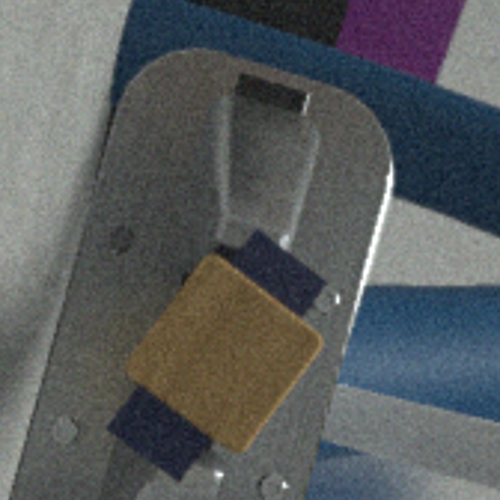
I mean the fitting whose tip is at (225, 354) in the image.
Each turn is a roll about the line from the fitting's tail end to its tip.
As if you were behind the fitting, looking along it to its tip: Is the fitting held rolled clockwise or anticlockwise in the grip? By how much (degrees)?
anticlockwise, 21.3°

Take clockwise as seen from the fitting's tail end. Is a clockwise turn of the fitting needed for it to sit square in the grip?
yes

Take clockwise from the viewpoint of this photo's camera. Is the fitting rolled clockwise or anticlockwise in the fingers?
clockwise
